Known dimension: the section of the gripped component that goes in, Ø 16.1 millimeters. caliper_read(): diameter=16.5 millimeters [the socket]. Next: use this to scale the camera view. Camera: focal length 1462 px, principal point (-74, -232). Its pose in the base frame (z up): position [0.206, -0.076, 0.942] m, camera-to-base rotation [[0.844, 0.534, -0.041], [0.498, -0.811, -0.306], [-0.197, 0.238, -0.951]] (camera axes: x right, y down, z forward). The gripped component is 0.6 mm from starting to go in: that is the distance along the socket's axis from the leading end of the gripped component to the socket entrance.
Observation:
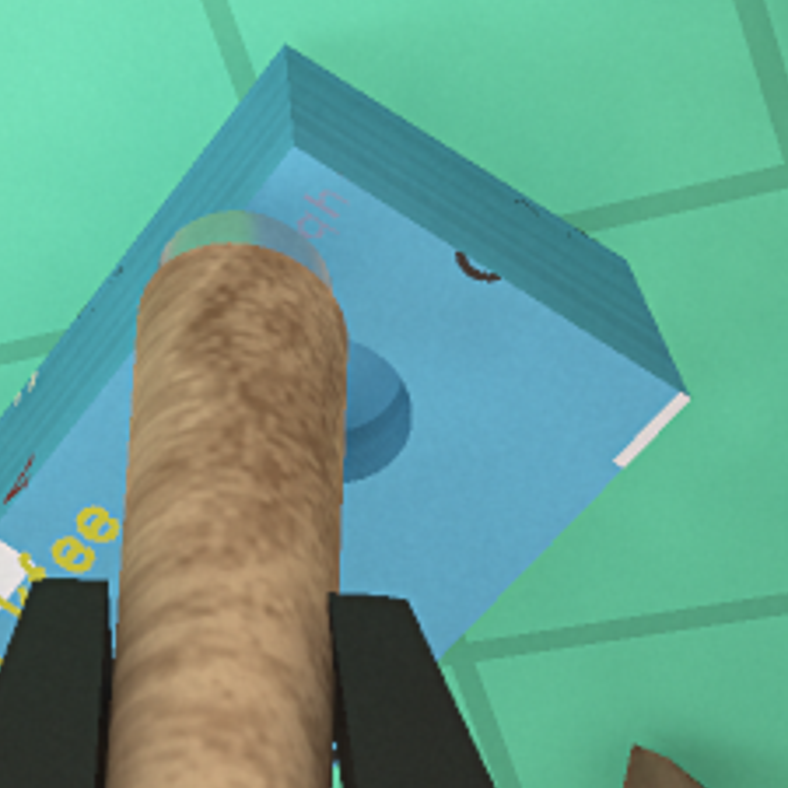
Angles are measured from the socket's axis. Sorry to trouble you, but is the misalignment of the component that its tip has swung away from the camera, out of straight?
No
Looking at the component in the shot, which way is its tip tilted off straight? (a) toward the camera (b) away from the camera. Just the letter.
a
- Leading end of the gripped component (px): (243, 281)
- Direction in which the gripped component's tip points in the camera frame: [0.23, -0.28, 0.93]
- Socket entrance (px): (322, 410)
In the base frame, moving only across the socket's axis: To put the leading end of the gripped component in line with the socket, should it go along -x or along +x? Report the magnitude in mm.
+x, 14 mm
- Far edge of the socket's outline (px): (326, 483)
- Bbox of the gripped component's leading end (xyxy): [162, 210, 327, 351]
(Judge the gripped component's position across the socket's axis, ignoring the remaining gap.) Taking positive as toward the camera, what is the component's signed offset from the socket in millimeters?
+14 mm
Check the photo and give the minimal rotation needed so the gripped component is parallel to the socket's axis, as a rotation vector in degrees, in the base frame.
[-3, 1, 0]
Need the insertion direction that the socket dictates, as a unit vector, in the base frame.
[0.00, 0.00, -1.00]
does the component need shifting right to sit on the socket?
yes
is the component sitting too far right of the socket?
no
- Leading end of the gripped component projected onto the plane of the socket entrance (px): (243, 278)
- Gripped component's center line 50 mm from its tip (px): (218, 767)
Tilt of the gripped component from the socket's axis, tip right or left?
Right
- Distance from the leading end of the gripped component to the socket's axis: 16 mm
